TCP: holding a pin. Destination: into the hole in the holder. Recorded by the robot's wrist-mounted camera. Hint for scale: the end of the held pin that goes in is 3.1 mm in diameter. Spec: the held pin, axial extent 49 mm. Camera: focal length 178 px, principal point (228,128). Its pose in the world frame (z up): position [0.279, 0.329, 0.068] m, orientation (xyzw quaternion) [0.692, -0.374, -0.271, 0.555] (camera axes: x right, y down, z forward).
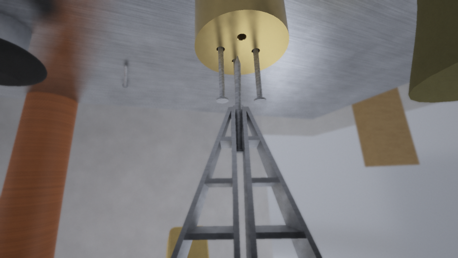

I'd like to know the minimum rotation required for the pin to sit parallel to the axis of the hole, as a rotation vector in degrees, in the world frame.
[2, 1, 0]
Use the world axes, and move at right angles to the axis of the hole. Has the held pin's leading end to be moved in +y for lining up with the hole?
No
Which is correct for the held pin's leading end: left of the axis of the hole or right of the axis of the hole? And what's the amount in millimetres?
3 mm left
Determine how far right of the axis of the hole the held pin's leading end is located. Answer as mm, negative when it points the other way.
-3
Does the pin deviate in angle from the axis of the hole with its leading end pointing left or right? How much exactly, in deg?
2° right
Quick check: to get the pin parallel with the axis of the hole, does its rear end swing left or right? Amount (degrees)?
2° right
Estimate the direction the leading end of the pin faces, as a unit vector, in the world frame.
[0.02, -0.03, -1.00]
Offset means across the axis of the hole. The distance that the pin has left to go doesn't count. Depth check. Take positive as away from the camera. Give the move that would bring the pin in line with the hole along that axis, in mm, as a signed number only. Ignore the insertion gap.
+2
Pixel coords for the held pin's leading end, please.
(237,56)
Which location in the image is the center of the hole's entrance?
(241,37)
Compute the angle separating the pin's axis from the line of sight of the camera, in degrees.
54
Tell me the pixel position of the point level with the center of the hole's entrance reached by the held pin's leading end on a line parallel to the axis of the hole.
(236,35)
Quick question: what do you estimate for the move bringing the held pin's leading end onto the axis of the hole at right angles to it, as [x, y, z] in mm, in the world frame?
[0.4, -3.5, 0.0]
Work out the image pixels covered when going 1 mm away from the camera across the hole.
1.4
